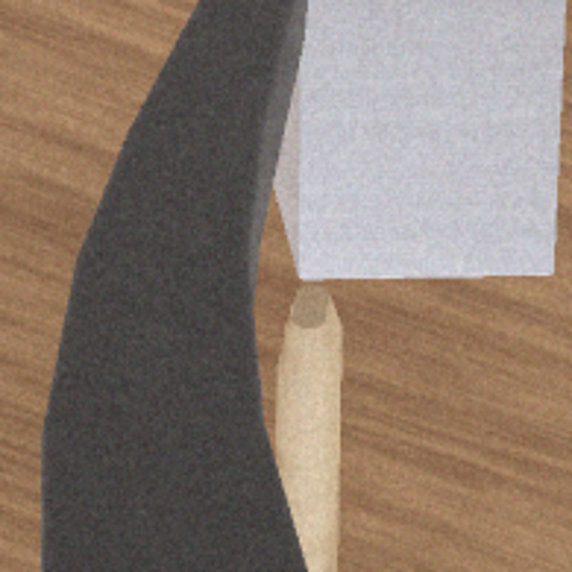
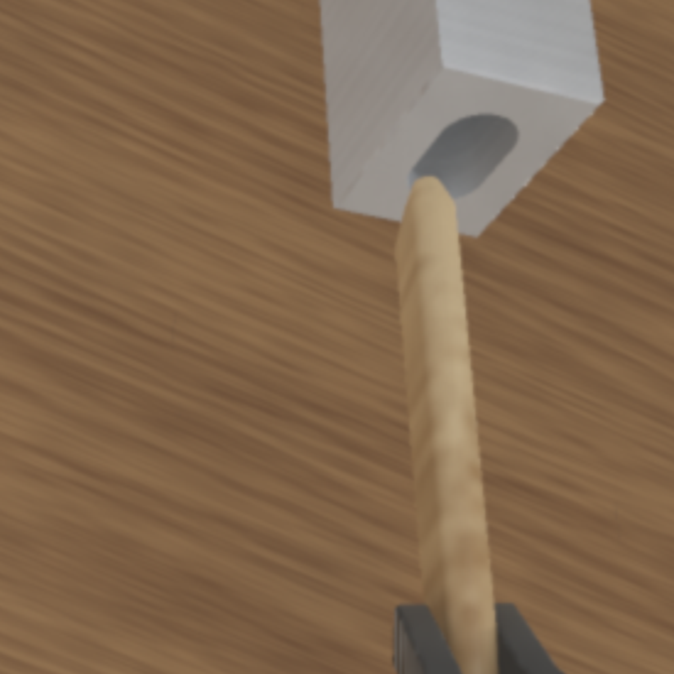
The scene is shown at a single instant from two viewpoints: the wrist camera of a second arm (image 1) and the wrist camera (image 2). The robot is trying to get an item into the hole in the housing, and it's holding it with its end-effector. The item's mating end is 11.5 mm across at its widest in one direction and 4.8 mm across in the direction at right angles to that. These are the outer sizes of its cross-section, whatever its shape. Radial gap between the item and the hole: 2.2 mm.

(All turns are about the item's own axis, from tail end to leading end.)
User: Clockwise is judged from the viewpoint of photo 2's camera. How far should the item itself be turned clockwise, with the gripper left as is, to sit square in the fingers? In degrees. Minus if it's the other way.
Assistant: -4

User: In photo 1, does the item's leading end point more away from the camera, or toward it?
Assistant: toward

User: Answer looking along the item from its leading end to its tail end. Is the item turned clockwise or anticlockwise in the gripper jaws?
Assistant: anticlockwise
